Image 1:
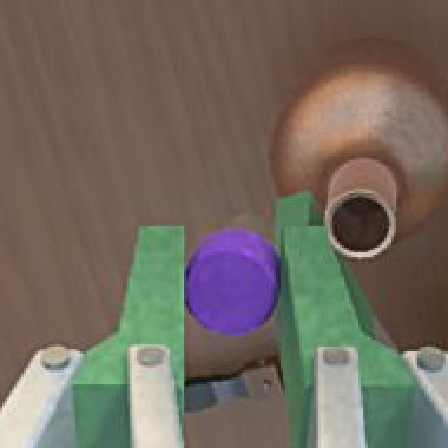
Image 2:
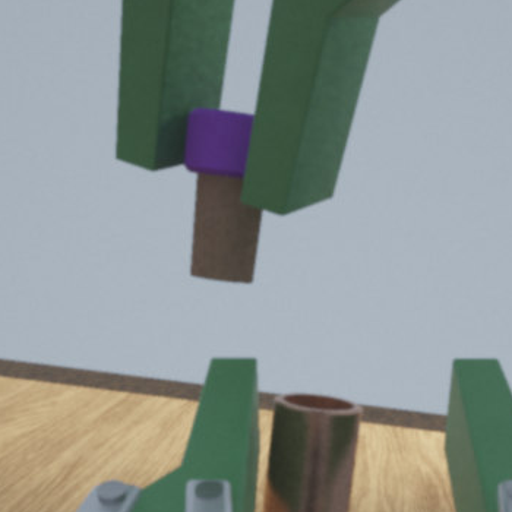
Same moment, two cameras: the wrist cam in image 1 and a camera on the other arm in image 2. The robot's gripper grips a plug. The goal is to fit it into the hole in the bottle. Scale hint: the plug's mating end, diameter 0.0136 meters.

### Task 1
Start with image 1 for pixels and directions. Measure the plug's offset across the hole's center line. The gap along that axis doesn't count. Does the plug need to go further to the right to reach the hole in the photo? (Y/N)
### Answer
Y
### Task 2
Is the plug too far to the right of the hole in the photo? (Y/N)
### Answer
N
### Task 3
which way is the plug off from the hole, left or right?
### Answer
left
